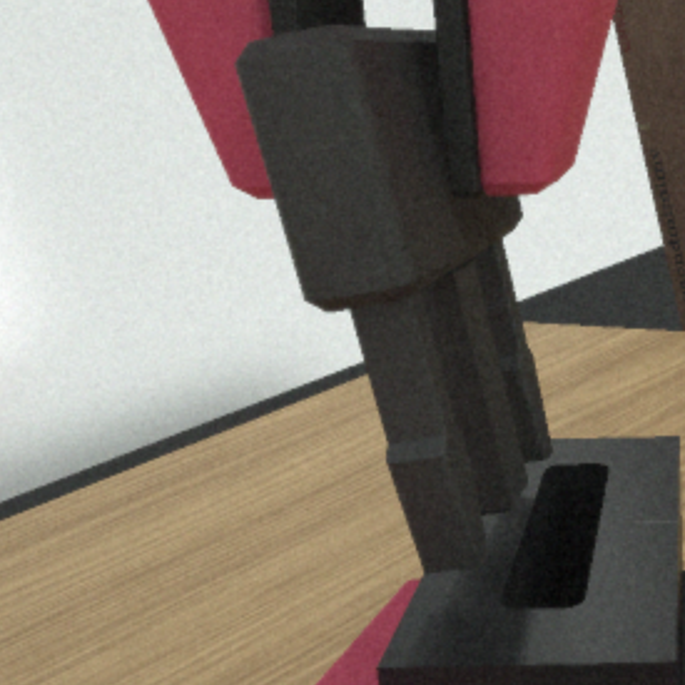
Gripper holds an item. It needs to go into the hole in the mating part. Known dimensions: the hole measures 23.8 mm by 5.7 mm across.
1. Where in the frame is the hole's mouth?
(562, 525)

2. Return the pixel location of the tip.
(496, 504)

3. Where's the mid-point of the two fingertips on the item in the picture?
(414, 187)

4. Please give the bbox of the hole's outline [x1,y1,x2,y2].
[497, 463, 610, 610]

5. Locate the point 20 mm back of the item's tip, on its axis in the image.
(429, 246)

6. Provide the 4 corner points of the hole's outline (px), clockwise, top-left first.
(546, 464), (610, 463), (583, 608), (497, 610)

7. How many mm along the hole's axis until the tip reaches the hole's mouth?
2.5 mm

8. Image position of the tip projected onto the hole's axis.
(560, 495)

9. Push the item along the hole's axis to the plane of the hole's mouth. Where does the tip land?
(498, 534)

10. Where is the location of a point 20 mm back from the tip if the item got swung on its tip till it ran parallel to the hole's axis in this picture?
(473, 243)

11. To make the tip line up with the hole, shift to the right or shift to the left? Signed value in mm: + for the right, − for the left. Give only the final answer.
4.8

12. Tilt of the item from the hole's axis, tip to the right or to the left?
Right

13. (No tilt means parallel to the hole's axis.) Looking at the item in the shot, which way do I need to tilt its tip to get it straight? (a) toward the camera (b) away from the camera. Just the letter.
b

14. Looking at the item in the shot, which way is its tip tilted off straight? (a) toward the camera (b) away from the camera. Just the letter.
a

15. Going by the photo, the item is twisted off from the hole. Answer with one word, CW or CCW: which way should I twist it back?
CCW

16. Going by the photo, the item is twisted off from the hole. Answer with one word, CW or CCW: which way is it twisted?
CW

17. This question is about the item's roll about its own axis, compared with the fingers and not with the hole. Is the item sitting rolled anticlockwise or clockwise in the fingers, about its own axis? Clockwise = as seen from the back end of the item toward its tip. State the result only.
Clockwise
